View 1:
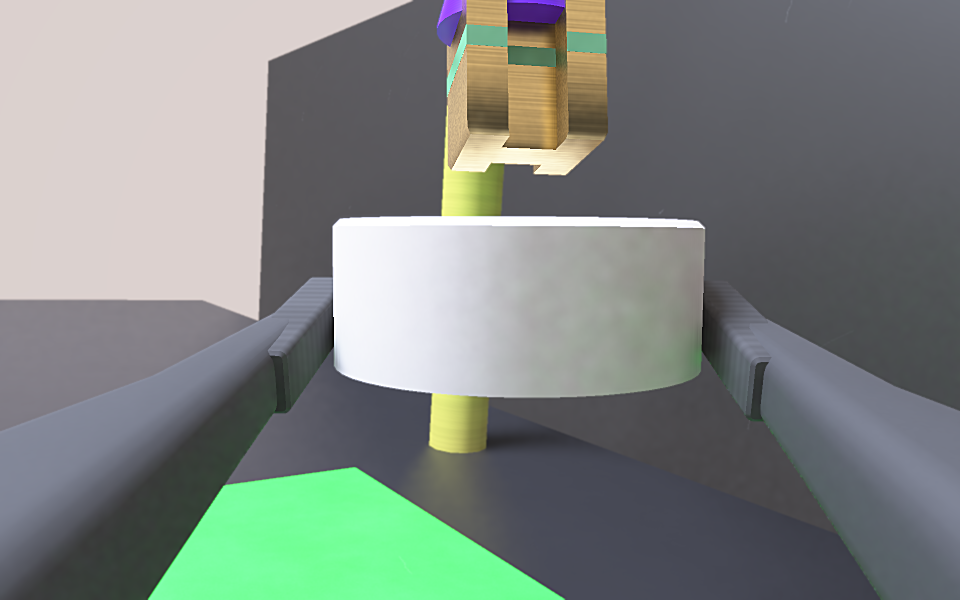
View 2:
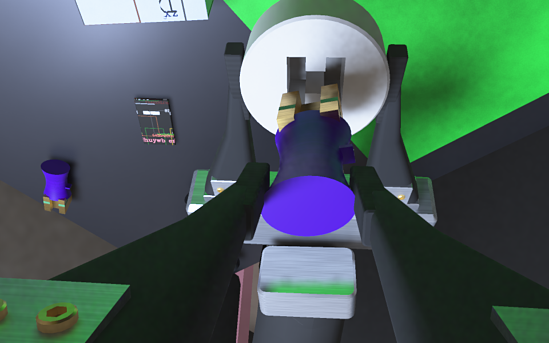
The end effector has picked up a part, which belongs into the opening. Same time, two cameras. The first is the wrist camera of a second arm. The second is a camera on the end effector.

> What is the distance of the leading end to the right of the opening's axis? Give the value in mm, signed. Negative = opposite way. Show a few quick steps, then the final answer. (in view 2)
Leading end at [314, 112], opening at [315, 82]
Gap along the axis ≈ 10.2 mm
Pushed straight in, it lands at [315, 97]
Its miss has a component of 0.5 px right
Scale that way ≈ 2.5 px/mm
Offset = 0.5 / 2.5 = 0.2 mm
Final answer: 0.2

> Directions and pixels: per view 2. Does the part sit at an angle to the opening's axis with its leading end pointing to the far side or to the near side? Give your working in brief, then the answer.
If it were straight, the part would be seen about 36° from end-on
It's seen about 26° from end-on
Its rear end leans 36 - 26 = 10° to the near side, so its leading end points to the far side
Final answer: Far side

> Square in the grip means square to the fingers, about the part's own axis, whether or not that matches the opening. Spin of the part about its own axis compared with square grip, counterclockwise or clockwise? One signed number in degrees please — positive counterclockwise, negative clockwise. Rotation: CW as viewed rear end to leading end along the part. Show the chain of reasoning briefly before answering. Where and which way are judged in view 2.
Across its leading end, its midline runs from [289, 116] to [340, 108]
Square in the fingers, that would run from [289, 111] to [340, 113]
So it's rolled about 13° counterclockwise
Final answer: 13

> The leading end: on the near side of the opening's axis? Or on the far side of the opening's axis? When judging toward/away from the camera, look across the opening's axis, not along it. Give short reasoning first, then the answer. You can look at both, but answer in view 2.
View 2: leading end at [314, 112], opening at [315, 82]
View 1: leading end at [522, 156], opening at [519, 221]
Let g be the gap along the axis, d the offset away from view 2's camera, and s the offset to the right in view 2
s ≈ 0.2 mm
In view 2 it looks 11.4 mm out along the axis: 0.53 g + 0.85 d = 11.4
In view 1 it looks 10.3 mm out along the axis: 1.0 g + 0.02 d = 10.3
Solving: g = 10.2 mm, d = 7.1 mm
Final answer: Far side

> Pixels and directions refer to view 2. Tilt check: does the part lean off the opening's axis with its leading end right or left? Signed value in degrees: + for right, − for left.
1

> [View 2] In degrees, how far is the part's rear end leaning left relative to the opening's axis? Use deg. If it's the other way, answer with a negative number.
1

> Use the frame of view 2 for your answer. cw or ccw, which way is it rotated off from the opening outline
ccw

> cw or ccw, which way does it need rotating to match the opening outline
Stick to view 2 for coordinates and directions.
cw
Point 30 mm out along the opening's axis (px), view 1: [521, 39]
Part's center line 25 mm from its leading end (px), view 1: [520, 4]
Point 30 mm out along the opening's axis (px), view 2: [313, 129]
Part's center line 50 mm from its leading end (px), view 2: [309, 186]
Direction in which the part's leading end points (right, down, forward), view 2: [0.11, -0.55, 0.83]
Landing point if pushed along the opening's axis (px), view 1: [521, 221]

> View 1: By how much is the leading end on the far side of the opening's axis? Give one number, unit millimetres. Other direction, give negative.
-7.0

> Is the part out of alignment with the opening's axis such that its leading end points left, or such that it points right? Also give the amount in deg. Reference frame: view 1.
Right, 1 degree
